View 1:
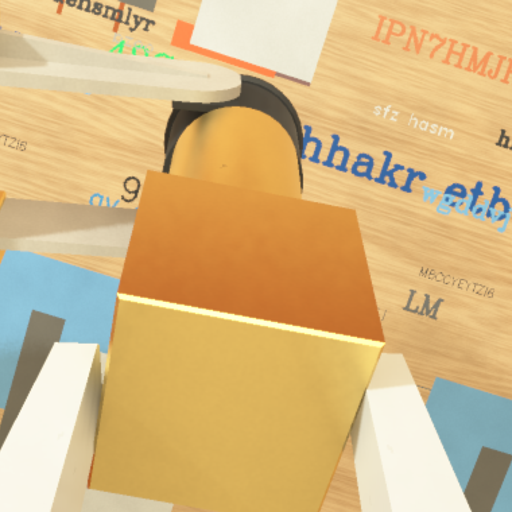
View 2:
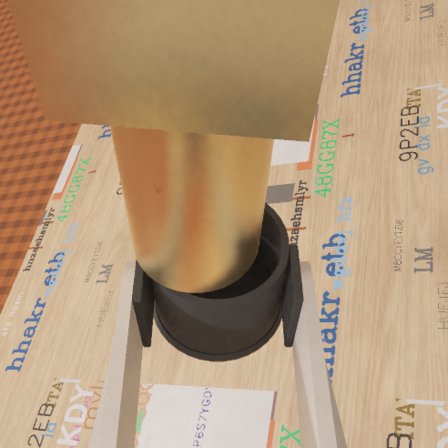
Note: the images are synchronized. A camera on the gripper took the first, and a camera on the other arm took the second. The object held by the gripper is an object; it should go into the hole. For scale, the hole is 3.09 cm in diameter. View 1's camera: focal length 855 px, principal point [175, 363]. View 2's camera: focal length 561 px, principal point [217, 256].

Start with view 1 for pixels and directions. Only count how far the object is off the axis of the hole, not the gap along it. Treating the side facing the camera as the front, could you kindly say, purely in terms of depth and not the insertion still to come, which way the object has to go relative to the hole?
Toward the back
